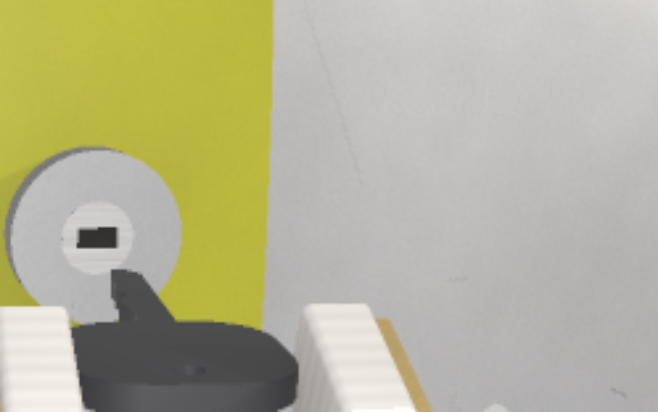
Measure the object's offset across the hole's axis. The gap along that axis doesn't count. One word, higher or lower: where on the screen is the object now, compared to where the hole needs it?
lower
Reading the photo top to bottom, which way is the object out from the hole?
Toward the bottom
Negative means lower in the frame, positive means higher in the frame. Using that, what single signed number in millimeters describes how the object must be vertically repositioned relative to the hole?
+2.1 mm
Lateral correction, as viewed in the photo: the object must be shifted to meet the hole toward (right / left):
Right
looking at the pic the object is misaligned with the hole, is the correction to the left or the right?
to the right
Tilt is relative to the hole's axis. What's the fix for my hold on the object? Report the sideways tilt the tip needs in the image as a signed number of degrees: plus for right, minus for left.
-6°
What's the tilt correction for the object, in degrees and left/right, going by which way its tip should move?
6° left
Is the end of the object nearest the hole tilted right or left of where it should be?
right
